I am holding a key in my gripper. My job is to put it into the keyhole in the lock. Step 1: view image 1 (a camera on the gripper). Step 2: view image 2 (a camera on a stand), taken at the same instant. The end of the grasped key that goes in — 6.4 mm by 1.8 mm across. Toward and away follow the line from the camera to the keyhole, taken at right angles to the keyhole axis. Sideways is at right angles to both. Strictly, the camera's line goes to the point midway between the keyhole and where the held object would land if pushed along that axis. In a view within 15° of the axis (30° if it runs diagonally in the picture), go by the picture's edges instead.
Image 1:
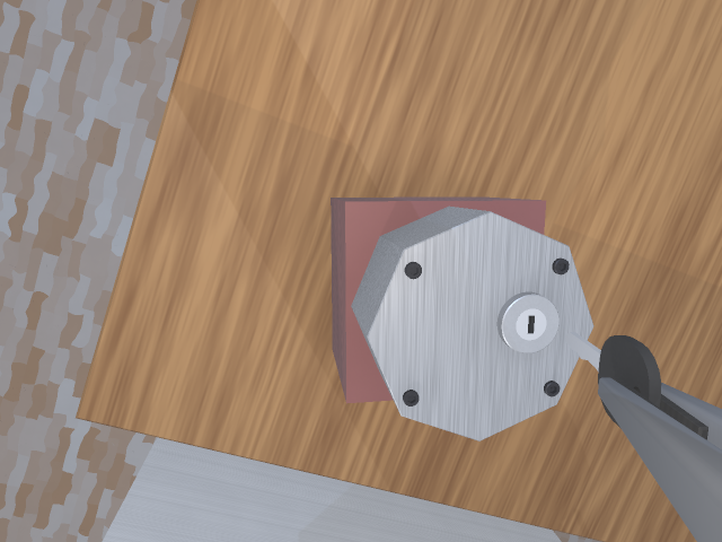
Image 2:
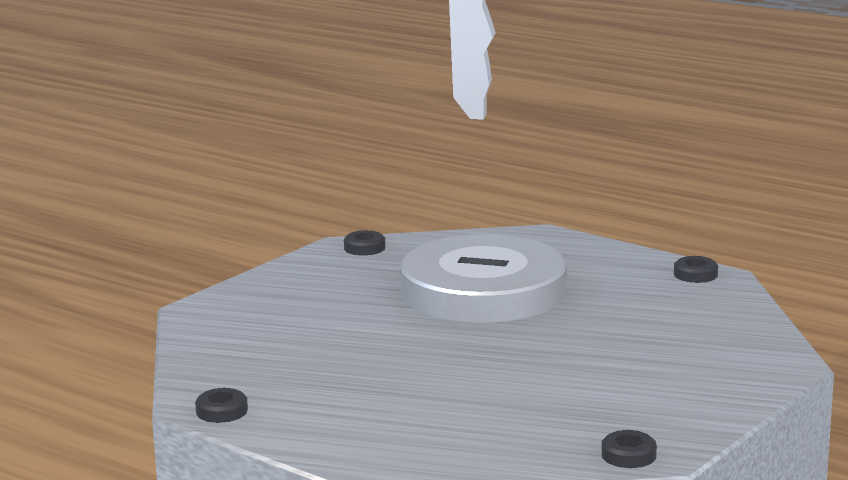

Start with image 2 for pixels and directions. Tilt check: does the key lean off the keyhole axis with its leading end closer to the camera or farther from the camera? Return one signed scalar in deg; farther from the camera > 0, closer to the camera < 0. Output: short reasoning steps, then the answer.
If it were straight, the key would be seen about 74° from end-on
It's seen about 65° from end-on
Its back end leans 74 - 65 = 9° closer to the camera, so its leading end points farther from the camera
Answer: 9

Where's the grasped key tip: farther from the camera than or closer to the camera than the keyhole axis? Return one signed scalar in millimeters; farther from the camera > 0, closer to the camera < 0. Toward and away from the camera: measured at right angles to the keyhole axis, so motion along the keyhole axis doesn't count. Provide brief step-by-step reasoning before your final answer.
Image 2: leading end at [478, 116], keyhole at [483, 261]
Image 1: leading end at [567, 338], keyhole at [531, 324]
Let g be the gap along the axis, d the offset away from image 2's camera, and s the offset to the right in image 2
s ≈ -0.5 mm
In image 2 it looks 19.9 mm out along the axis: 0.93 g + 0.36 d = 19.9
In image 1 it looks -2.0 mm across the axis (down is positive): -0.7 d + 0.72 s = -2.0
Solving: g = 20.5 mm, d = 2.3 mm
Answer: 2.3

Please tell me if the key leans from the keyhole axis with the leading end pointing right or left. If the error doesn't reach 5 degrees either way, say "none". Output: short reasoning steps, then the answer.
Leading end at [478, 116]
10 mm back along its center line: [475, 48]
If it were straight, that would be at [477, 45]
The difference has a component of 1.9 px left
At about 7.43 px/mm, that's 1.9 / 7.43 = 0.3 mm
Its back end leans asin(0.3 / 10) = 2° that way, so its leading end points right
Answer: none

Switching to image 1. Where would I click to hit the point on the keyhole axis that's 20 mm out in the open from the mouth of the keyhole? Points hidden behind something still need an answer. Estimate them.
[560, 341]

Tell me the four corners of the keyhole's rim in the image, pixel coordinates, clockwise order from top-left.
[528, 315], [534, 315], [533, 333], [527, 333]

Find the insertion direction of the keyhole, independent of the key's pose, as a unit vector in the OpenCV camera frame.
[-0.15, -0.17, 0.97]

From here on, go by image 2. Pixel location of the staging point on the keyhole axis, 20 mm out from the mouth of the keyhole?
[482, 124]

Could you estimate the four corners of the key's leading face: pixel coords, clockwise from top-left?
[473, 113], [486, 114], [483, 119], [469, 118]

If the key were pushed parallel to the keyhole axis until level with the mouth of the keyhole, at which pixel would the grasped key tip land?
[479, 255]

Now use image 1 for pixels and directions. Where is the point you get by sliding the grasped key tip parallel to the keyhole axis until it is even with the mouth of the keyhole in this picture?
[536, 321]

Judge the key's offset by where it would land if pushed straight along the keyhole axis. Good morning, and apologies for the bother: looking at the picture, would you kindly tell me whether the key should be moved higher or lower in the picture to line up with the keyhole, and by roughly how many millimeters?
Lower, by 2.0 mm

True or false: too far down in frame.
False
